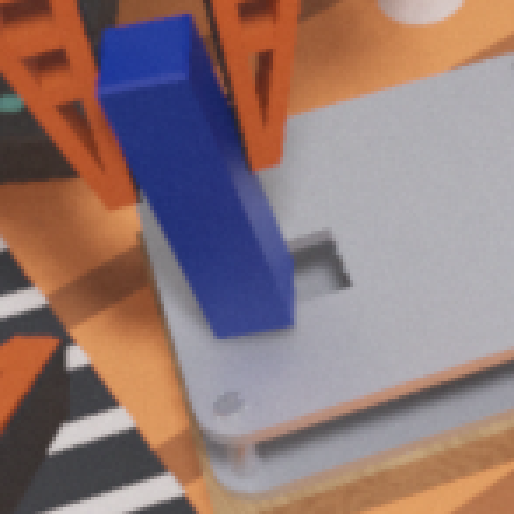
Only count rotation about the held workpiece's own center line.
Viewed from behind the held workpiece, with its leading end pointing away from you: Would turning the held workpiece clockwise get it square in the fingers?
no
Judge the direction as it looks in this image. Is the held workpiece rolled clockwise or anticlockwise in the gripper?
clockwise
